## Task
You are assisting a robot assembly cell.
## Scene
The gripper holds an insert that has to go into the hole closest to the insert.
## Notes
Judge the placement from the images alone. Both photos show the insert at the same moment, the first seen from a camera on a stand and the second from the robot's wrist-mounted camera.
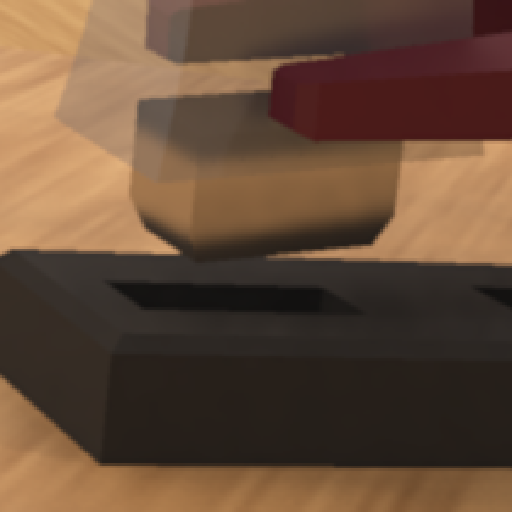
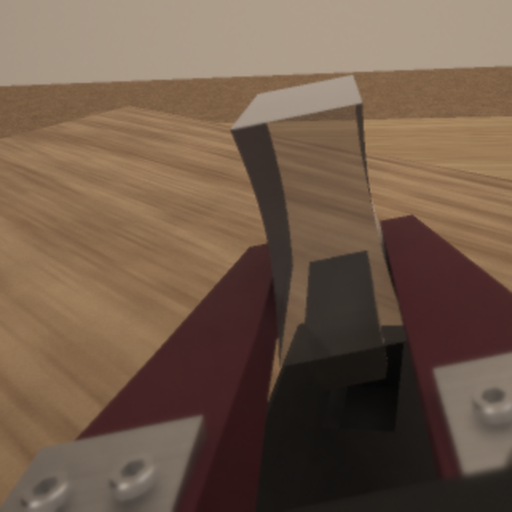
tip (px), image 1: [258, 237]
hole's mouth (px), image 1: [235, 297]
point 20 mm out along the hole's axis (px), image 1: [255, 118]
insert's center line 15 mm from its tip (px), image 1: [273, 104]
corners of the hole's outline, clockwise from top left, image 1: [103, 280], [323, 287], [368, 315], [142, 309]
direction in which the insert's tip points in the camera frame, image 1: [-0.10, 0.90, 0.42]
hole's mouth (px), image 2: [366, 380]
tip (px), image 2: [353, 350]
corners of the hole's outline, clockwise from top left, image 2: [344, 339], [404, 341], [394, 431], [322, 427]
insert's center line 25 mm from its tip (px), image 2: [329, 232]
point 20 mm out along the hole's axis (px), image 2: [359, 289]
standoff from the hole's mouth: 7.3 mm
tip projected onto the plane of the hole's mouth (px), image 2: [355, 383]
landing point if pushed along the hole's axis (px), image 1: [251, 302]

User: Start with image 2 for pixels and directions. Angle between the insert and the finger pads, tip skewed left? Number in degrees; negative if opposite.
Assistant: 0

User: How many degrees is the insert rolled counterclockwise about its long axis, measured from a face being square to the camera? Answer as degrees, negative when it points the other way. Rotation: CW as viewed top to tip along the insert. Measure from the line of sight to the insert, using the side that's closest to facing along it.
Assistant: -4

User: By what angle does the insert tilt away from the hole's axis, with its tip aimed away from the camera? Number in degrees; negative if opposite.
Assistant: -4

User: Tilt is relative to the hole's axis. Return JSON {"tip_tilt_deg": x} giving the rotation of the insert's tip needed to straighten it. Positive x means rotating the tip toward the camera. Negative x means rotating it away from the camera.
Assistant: {"tip_tilt_deg": -4}

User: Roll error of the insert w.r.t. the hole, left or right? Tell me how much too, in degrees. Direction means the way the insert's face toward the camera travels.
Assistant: 11° right

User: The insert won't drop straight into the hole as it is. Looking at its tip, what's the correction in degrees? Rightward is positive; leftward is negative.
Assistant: -7°

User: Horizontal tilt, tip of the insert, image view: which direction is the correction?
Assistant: Left

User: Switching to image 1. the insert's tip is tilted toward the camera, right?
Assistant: no
